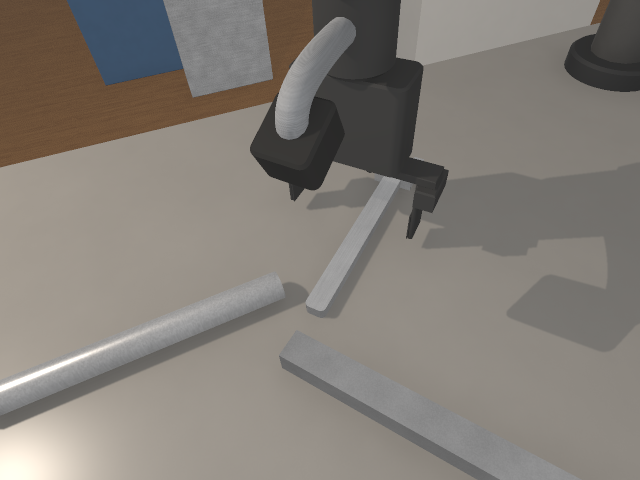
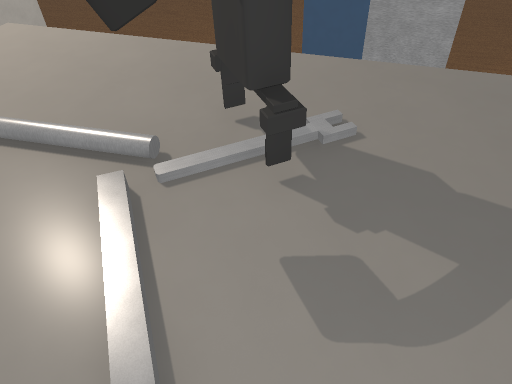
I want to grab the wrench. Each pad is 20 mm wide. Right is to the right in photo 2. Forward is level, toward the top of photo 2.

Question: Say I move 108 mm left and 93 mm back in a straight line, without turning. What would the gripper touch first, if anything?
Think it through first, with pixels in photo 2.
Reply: Path of the gripper's tip: (254, 131) to (93, 211)
Height above the table: 11 mm to 11 mm
After 70 mm, a finger hits the steel rod at (157, 138).
Answer: The steel rod
